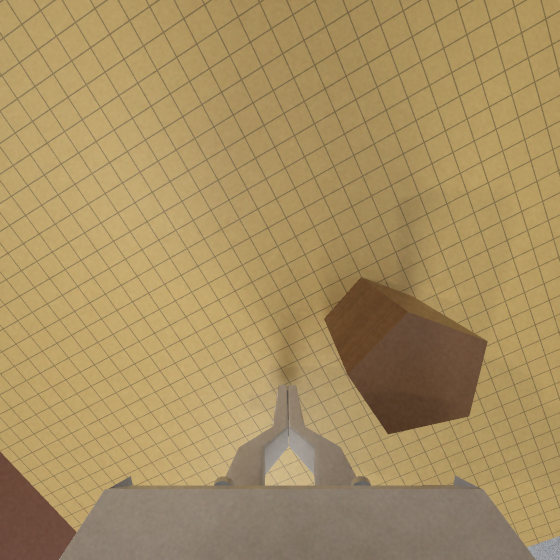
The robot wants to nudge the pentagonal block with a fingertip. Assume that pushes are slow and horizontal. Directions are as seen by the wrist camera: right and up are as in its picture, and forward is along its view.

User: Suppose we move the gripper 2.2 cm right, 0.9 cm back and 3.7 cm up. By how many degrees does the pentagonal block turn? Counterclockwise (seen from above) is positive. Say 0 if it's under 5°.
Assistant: -24
